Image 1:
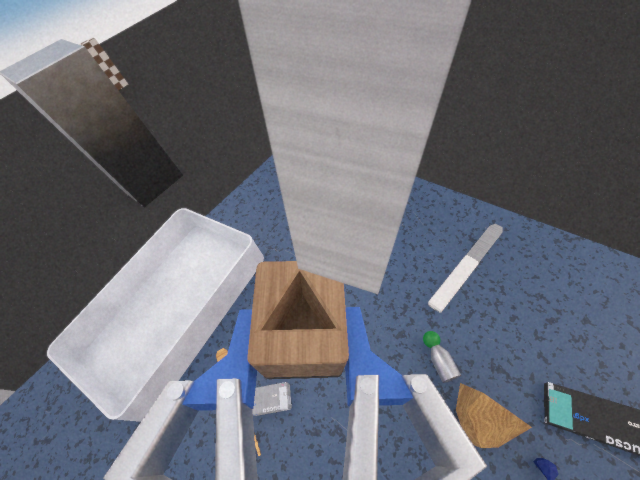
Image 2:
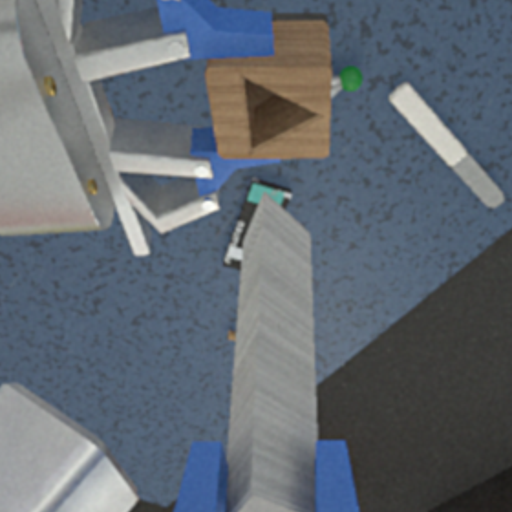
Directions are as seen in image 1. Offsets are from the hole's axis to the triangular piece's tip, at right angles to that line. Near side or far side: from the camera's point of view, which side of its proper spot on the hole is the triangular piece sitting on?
Far side

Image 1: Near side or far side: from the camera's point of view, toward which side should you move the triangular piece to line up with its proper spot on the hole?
Near side

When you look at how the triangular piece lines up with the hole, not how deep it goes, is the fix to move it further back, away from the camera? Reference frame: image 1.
No

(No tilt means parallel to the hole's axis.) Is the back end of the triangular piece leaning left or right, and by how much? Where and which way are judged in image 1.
Left, 2°

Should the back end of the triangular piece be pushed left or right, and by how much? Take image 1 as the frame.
Right, 2°

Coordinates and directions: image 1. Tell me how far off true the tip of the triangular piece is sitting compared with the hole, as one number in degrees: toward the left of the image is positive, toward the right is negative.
-2°

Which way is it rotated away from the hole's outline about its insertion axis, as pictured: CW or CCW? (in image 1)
CW

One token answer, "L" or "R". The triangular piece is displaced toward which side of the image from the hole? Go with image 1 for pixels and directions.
R
